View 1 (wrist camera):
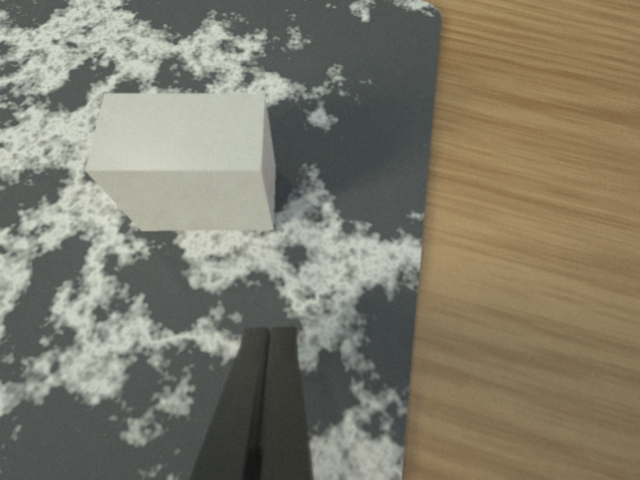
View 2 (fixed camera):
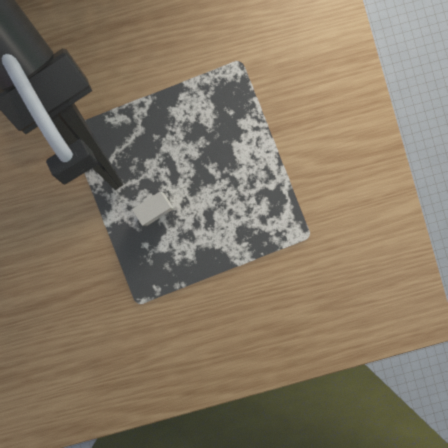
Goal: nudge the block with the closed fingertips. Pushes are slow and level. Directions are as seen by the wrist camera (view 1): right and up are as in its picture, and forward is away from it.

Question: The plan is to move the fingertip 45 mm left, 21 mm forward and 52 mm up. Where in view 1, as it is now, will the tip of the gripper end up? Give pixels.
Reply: (136, 168)

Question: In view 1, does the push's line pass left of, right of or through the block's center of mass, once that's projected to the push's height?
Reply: Left of it

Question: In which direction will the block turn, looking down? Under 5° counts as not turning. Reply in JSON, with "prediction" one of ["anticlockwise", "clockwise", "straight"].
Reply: {"prediction": "clockwise"}

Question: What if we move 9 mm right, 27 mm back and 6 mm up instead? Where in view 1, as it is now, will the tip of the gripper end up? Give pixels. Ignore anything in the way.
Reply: (299, 359)
